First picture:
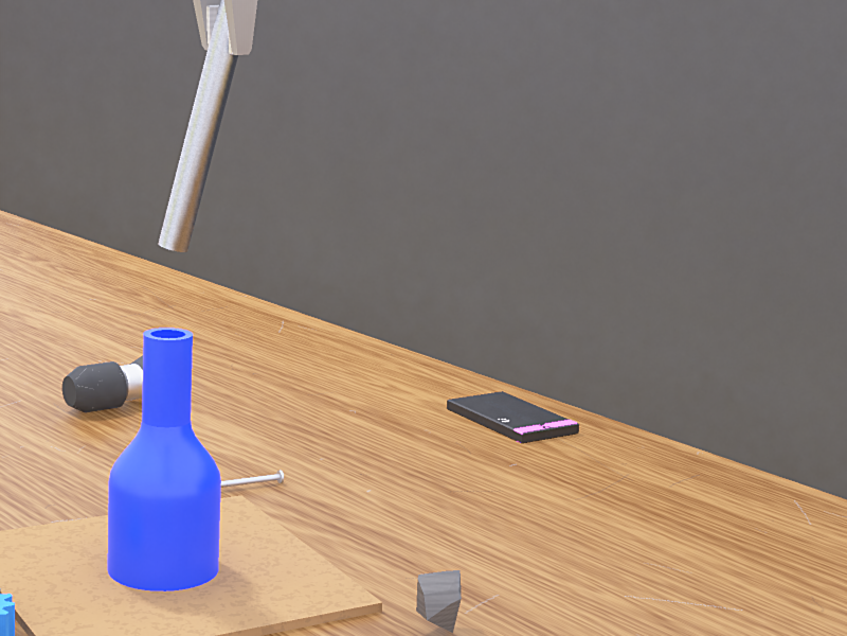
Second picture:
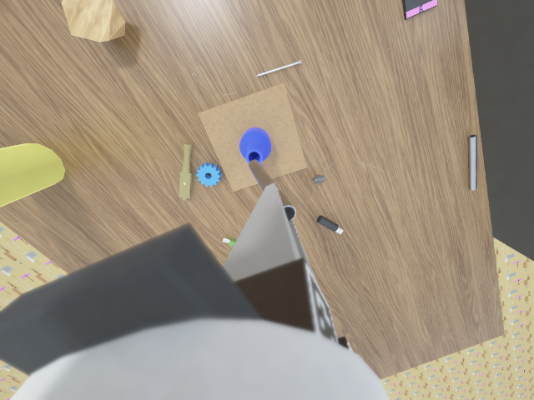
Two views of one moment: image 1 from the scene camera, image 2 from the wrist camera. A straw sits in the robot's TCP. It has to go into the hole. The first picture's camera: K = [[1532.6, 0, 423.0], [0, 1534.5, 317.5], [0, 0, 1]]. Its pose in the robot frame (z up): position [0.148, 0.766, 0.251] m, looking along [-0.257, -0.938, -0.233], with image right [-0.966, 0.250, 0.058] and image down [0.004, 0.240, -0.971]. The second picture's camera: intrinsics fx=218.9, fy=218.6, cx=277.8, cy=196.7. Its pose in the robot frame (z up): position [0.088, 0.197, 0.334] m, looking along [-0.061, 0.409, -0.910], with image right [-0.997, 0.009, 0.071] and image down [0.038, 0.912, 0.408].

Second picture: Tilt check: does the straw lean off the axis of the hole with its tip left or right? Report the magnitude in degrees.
Left, 13°
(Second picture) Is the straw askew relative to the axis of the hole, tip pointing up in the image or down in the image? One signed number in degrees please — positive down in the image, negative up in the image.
-2
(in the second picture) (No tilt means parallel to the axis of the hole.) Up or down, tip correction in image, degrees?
Down 2°
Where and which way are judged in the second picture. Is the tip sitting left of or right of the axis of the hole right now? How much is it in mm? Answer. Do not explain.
Right, 1.1 mm
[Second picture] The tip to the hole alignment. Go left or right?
Left
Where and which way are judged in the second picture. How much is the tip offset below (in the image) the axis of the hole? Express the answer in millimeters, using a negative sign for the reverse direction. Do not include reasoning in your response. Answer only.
-0.6
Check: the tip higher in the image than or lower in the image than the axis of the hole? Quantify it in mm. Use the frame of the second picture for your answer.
Higher, 0.6 mm
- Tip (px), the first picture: (172, 247)
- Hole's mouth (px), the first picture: (168, 334)
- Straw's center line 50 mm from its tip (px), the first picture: (209, 105)
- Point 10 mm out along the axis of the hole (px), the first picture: (168, 305)
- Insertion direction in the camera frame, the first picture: [-0.06, 0.97, 0.23]
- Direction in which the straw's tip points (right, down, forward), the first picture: [-0.28, 0.94, 0.20]
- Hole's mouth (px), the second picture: (254, 157)
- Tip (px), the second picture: (254, 165)
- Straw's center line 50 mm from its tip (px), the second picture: (268, 186)
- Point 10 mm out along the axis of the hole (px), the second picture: (253, 160)
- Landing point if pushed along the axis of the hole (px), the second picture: (255, 157)
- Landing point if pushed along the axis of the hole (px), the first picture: (171, 333)
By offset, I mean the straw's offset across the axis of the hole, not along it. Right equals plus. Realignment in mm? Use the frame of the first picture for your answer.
-1.1 mm
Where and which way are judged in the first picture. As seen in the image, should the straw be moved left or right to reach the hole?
Left
